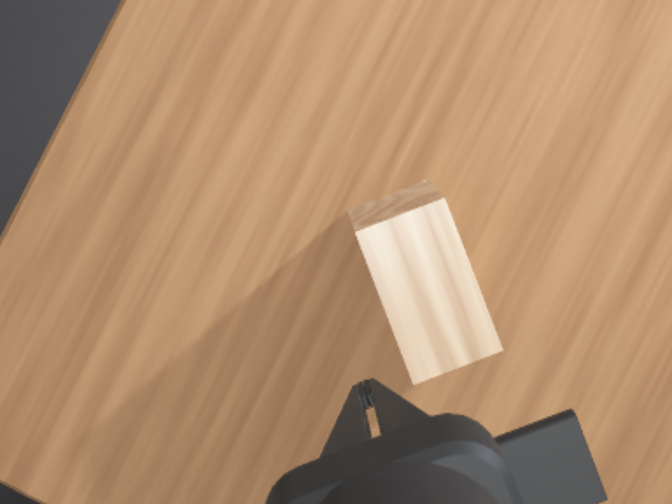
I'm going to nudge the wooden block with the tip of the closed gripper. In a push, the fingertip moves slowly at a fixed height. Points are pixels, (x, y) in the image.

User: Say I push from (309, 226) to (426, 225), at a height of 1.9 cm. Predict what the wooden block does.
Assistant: It slides, and turns clockwise by about 50° (seen from above).
